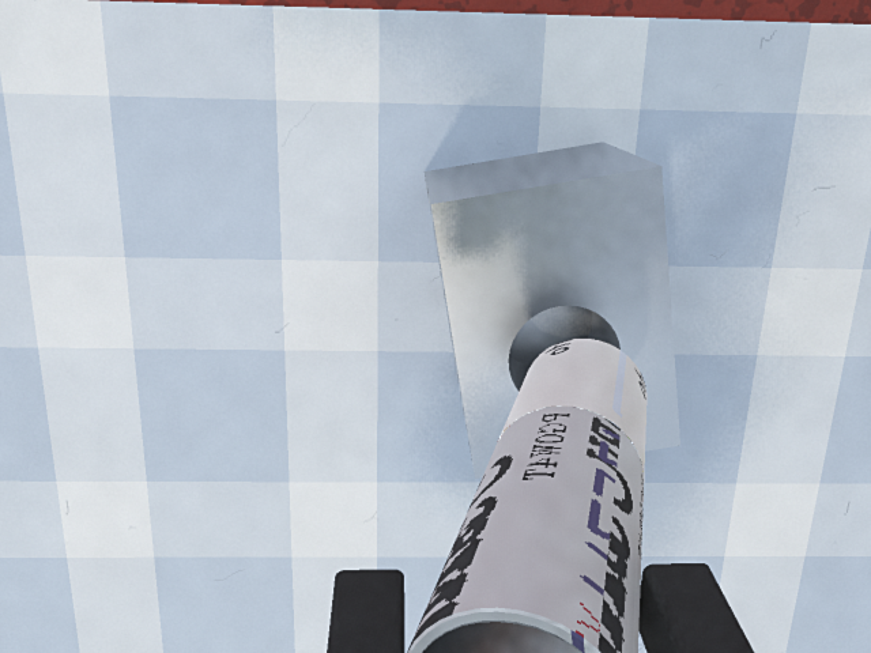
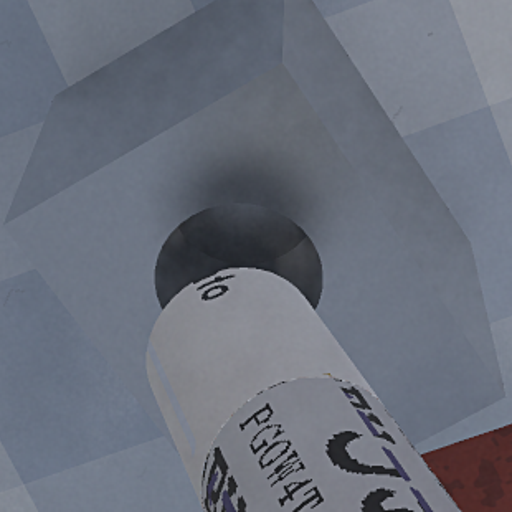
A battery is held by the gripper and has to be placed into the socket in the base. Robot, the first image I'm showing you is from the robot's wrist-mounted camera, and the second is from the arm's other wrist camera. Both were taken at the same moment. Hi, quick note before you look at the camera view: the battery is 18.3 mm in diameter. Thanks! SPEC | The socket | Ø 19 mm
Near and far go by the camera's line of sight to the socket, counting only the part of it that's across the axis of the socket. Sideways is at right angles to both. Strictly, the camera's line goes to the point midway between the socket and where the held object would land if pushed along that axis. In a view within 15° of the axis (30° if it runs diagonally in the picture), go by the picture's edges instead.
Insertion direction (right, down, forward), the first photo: [-0.04, -0.32, 0.95]
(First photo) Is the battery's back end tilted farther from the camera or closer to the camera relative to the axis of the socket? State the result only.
Closer
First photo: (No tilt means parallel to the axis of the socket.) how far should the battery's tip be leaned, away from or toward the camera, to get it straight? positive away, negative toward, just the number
-9.2°
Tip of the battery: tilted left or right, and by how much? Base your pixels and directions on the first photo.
Right by 14.6°
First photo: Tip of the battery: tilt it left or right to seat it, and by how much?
Left by 14.6°
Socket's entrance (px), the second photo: (238,279)
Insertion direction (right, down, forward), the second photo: [-0.03, -0.33, 0.94]
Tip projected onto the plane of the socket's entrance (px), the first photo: (565,360)
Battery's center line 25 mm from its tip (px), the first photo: (566,471)
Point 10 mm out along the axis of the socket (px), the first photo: (577,382)
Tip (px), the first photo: (584,395)
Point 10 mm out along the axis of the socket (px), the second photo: (235,325)
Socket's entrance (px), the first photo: (564,359)
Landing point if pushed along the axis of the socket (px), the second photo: (238,279)
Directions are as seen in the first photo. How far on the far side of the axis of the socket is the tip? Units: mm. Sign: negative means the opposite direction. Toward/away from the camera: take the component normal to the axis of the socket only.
0
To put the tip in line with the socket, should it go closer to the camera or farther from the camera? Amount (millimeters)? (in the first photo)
0 mm
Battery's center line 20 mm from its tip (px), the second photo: (284,440)
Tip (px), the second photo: (232,349)
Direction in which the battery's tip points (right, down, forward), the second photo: [-0.31, -0.21, 0.93]
